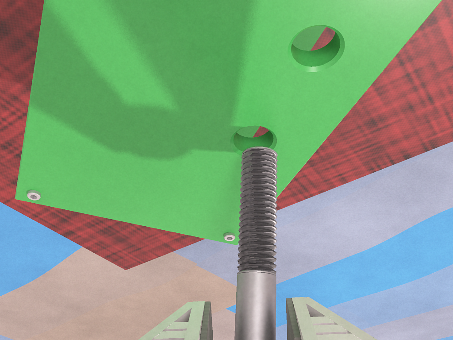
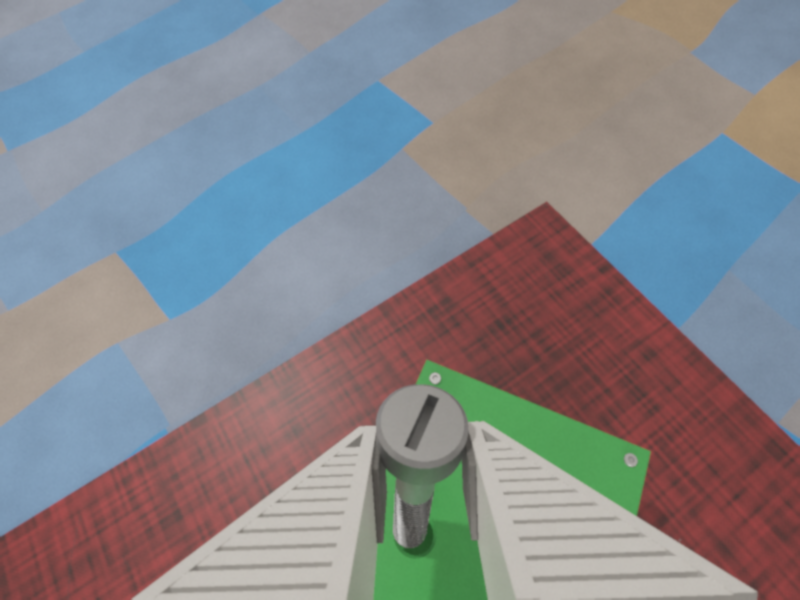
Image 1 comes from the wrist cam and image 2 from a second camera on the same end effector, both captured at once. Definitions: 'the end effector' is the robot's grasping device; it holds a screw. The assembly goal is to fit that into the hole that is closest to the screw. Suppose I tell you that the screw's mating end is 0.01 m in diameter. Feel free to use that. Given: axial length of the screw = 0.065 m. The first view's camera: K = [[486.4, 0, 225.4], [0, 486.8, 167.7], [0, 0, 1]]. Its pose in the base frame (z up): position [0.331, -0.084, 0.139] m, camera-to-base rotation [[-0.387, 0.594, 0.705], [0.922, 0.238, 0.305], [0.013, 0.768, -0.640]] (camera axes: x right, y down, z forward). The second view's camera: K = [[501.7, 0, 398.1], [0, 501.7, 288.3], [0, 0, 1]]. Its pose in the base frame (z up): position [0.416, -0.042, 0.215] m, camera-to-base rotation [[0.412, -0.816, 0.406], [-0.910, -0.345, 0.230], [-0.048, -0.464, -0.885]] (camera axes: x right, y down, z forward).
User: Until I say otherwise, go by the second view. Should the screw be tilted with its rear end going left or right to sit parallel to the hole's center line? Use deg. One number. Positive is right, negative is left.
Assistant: -4

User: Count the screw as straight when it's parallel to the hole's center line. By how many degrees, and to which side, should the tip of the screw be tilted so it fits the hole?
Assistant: 4° to the right

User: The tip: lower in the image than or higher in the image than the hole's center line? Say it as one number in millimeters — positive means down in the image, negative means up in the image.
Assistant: -0.8

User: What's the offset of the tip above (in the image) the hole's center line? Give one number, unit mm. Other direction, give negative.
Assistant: 0.8

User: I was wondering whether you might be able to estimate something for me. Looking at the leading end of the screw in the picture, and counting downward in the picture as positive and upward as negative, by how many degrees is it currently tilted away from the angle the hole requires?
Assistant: +16°

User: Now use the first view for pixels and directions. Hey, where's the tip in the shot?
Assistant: (259, 153)

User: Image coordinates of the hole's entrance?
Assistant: (253, 142)

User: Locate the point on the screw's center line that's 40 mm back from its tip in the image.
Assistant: (255, 303)

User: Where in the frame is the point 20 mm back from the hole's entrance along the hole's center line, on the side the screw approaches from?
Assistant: (257, 200)

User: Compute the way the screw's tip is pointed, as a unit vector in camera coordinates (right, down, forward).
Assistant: [0.05, -0.92, 0.40]

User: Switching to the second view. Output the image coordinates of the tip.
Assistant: (409, 530)

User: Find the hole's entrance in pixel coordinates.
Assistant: (414, 534)

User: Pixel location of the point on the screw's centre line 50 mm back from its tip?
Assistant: (418, 454)

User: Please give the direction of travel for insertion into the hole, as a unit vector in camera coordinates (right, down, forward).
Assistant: [0.05, 0.46, 0.88]

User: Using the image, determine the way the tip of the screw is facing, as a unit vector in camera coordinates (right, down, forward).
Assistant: [-0.02, 0.69, 0.72]

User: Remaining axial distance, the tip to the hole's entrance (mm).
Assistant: 3.6 mm

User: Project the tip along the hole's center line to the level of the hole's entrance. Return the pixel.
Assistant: (409, 531)

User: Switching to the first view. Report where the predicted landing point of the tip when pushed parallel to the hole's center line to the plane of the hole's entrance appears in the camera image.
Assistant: (258, 143)
